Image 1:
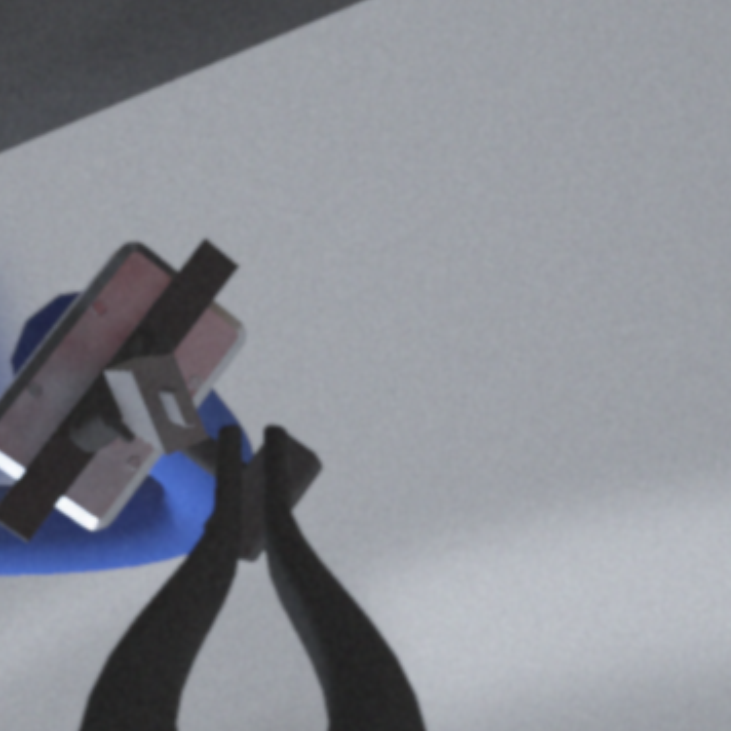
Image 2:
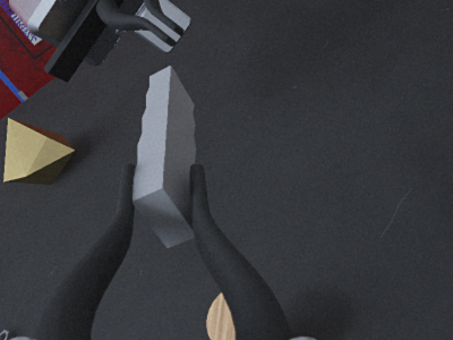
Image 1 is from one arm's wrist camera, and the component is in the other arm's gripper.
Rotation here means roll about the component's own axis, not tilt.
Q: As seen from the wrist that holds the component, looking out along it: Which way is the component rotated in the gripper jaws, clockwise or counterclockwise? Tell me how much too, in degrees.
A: 30° counterclockwise
